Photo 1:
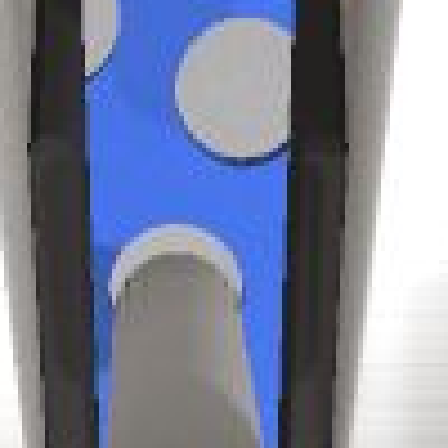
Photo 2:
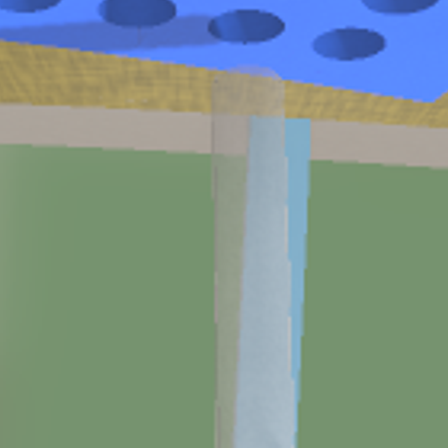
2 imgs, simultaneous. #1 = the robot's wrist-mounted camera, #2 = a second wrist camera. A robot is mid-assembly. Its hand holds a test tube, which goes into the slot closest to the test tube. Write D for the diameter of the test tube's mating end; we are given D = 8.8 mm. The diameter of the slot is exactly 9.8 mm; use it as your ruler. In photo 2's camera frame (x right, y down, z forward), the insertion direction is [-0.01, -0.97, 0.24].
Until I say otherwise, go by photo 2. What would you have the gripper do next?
It's lined up and straight, so push it straight in.
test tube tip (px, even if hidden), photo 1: (177, 316)
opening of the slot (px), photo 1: (176, 295)
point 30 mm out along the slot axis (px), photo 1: (179, 378)
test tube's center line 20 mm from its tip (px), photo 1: (179, 372)
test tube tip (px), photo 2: (247, 78)
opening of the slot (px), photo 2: (246, 27)
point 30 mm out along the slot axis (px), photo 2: (251, 254)
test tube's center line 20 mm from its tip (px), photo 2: (251, 231)
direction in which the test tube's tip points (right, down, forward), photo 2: [-0.01, -0.97, 0.24]
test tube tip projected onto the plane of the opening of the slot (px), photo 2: (246, 27)
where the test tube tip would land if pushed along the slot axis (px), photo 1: (176, 298)
